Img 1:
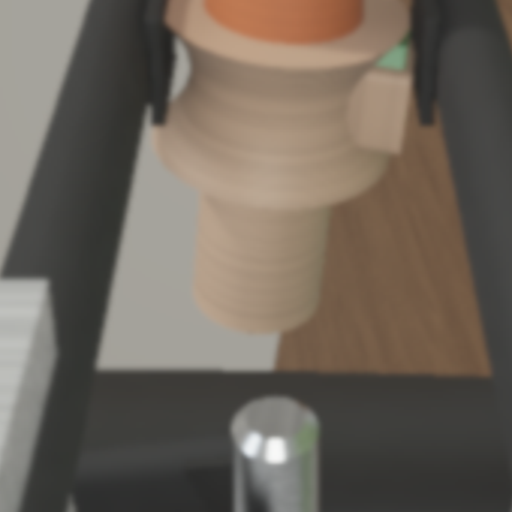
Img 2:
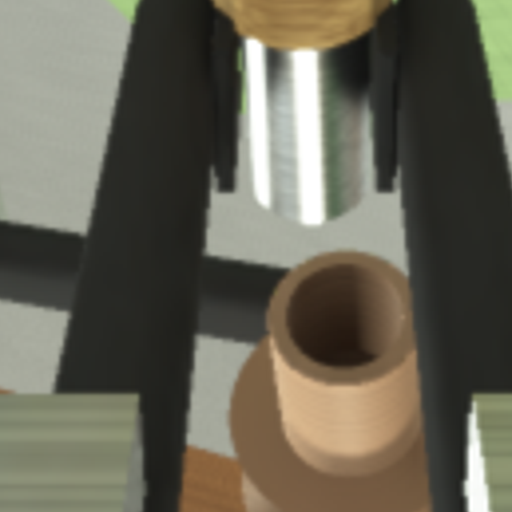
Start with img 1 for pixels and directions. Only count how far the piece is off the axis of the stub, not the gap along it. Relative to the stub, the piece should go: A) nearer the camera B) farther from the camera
A

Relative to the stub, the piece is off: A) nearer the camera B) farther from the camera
B

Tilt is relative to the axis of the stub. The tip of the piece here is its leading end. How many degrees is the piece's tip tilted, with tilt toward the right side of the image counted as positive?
-5°

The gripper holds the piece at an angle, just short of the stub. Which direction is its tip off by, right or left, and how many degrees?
Left, 5 degrees

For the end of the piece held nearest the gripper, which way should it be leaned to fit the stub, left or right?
left

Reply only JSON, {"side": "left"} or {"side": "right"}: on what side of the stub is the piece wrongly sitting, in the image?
{"side": "left"}

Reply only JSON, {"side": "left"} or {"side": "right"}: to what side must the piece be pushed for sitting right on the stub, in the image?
{"side": "right"}
